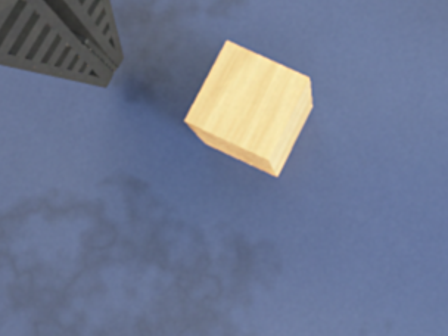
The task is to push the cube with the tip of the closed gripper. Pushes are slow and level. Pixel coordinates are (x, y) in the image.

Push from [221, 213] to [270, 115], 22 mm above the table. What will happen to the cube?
It slides, and turns counterclockwise by about 25° (seen from above).
